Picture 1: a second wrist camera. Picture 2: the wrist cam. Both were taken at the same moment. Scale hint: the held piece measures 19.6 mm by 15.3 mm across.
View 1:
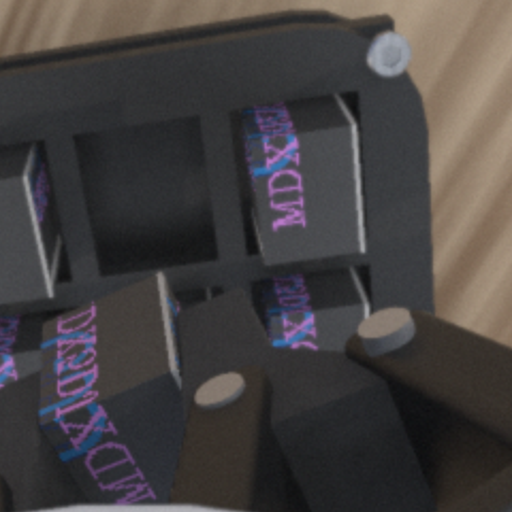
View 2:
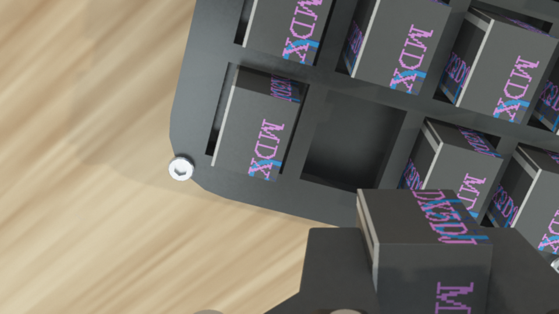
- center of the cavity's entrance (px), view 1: (148, 199)
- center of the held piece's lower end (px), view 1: (137, 362)
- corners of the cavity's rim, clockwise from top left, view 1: (72, 134), (199, 114), (219, 260), (100, 277)
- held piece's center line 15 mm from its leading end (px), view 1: (144, 434)
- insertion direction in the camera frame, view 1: [0.00, -0.49, 0.87]
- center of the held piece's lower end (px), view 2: (401, 244)
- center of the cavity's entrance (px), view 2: (352, 145)
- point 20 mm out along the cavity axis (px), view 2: (362, 180)
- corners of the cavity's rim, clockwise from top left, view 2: (328, 89), (407, 111), (374, 198), (299, 178)
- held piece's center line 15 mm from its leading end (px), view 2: (419, 289)
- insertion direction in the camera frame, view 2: [0.00, -0.39, 0.92]
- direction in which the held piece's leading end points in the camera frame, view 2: [0.02, -0.29, 0.96]
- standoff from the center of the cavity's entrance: 50 mm
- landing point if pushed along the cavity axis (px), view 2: (363, 137)
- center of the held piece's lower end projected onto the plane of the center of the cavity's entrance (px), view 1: (139, 218)

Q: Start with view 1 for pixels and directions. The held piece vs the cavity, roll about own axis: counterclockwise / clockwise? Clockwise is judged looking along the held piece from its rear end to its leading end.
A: counterclockwise

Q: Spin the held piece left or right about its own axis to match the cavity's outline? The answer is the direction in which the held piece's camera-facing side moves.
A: right

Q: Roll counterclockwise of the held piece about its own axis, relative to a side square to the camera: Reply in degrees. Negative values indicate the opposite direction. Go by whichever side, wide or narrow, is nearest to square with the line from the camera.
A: 20

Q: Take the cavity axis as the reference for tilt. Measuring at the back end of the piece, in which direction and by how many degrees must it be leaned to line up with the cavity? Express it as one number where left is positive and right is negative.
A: +3°

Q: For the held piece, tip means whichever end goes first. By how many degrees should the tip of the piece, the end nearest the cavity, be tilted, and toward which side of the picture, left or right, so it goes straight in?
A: 3° to the right

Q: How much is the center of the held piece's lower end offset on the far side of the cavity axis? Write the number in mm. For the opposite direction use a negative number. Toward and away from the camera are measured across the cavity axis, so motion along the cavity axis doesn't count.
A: 3

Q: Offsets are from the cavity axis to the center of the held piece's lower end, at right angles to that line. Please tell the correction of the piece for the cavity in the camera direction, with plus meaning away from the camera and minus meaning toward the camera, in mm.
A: -3 mm

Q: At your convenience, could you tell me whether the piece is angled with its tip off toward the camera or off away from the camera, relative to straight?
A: Toward

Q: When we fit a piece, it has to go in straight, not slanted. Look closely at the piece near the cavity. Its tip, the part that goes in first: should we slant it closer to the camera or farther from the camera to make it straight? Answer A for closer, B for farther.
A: B

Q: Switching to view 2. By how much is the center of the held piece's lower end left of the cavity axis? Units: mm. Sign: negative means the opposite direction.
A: -3

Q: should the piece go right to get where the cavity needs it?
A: no
